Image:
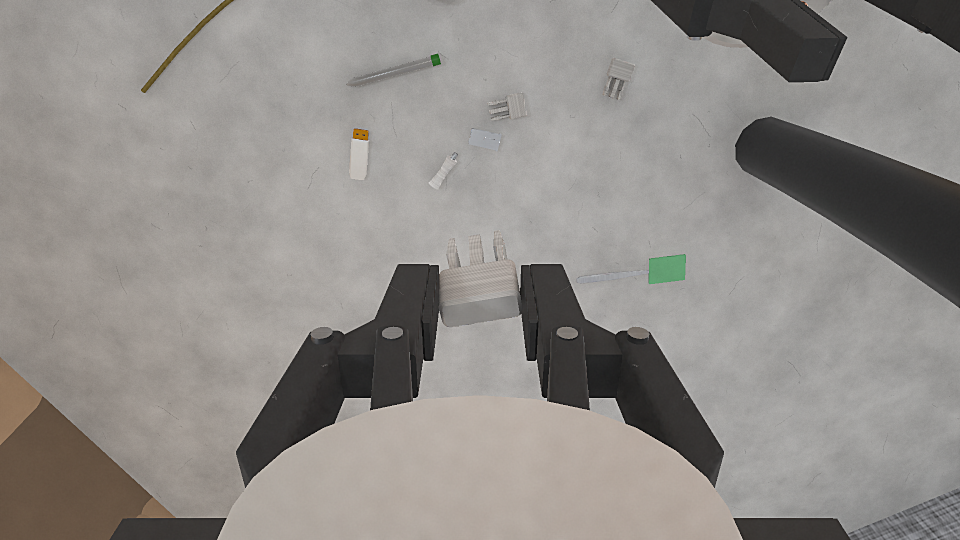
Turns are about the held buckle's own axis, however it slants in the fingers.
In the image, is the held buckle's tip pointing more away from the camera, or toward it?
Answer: Away

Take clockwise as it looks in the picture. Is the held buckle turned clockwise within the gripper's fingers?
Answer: No
